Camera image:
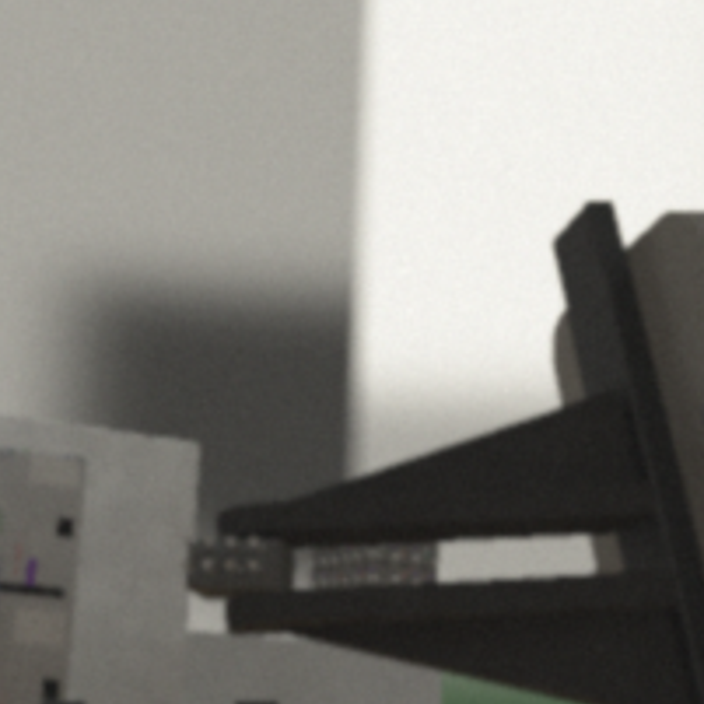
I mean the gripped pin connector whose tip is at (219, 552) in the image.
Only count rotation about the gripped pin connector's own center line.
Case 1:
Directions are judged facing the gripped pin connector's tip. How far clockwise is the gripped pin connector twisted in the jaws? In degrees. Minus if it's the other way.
9
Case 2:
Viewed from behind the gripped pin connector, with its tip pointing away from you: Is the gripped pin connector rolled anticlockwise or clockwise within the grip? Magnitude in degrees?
Anticlockwise, 9°
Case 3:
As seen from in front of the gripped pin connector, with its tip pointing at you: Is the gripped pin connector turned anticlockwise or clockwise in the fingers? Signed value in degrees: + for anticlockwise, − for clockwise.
-9
